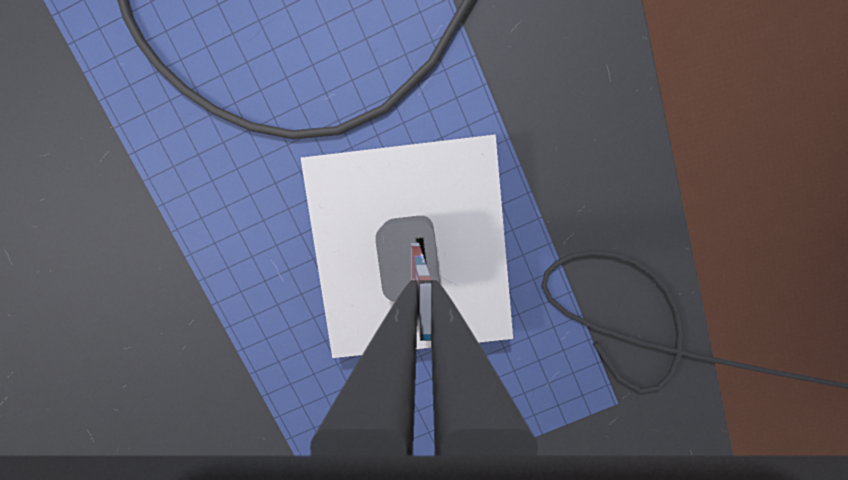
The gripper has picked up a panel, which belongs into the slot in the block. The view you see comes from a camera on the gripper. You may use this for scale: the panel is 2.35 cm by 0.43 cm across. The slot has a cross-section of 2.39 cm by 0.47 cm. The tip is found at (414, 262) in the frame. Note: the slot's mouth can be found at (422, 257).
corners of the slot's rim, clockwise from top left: (415, 238), (423, 237), (427, 275), (420, 276)
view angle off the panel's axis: 12°
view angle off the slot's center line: 11°
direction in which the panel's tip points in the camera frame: [-0.07, -0.15, 0.99]
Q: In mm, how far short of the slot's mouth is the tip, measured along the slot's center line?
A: Hard to tell when looking along the axis: roughly 0 to 18 mm. A look from the side would settle it.
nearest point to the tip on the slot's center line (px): (421, 261)
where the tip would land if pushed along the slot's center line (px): (415, 258)
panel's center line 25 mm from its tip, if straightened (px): (413, 272)
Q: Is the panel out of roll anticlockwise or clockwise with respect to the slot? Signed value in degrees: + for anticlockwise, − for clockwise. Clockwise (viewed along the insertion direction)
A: -7
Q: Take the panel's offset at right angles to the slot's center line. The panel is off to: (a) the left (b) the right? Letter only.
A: a
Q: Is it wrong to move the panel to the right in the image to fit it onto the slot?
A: No
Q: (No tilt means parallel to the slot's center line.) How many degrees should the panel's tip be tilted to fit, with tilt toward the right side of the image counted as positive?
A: 4°
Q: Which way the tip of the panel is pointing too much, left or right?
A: It points too much to the left.
